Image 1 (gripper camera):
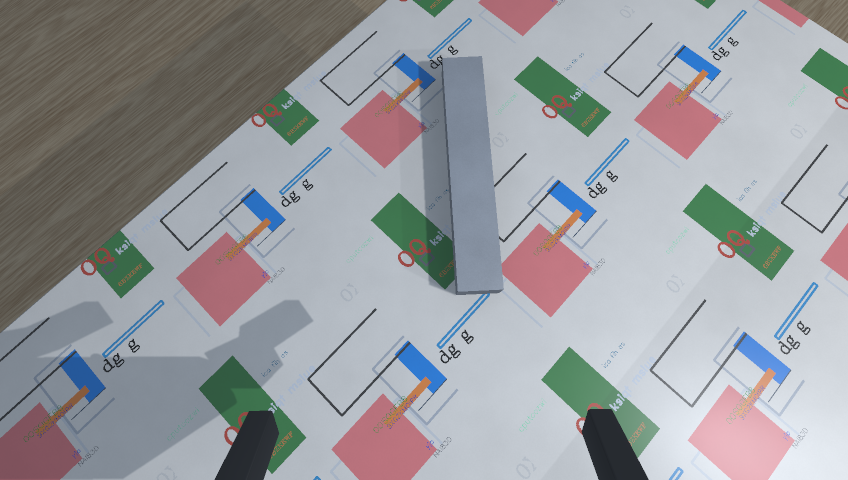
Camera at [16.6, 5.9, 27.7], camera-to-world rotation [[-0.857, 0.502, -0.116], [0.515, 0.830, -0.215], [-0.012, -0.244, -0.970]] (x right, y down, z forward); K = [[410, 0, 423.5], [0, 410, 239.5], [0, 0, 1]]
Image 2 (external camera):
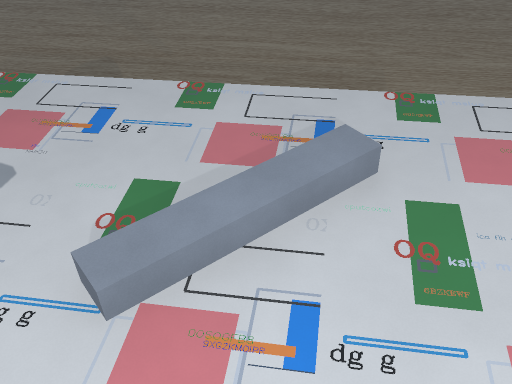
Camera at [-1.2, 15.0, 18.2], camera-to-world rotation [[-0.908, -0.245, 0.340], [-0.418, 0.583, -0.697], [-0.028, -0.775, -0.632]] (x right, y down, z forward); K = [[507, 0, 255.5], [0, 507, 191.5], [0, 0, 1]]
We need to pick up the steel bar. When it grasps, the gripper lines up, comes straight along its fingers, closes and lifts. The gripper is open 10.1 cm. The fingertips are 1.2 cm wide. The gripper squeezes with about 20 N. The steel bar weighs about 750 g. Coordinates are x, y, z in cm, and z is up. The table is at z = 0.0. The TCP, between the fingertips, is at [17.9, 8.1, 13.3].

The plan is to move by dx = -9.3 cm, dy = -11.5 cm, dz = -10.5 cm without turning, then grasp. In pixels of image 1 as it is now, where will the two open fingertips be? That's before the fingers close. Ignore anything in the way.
[382, 154] and [535, 152]

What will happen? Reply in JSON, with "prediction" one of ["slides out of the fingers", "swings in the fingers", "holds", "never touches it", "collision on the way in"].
{"prediction": "never touches it"}

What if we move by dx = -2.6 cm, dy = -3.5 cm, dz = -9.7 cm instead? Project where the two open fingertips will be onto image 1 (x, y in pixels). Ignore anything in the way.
[349, 311] and [523, 310]

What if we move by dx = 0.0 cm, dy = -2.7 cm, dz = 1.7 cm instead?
[216, 351] and [552, 349]

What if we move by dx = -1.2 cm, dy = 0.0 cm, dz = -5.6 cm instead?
[342, 385] and [561, 384]

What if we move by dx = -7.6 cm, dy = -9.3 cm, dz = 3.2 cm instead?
[326, 45] and [640, 41]

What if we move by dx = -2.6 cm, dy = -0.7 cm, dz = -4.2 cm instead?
[356, 357] and [587, 356]

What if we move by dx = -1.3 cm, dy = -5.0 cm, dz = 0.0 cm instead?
[246, 273] and [529, 271]

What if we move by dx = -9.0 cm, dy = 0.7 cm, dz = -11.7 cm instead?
[477, 317] and [639, 316]
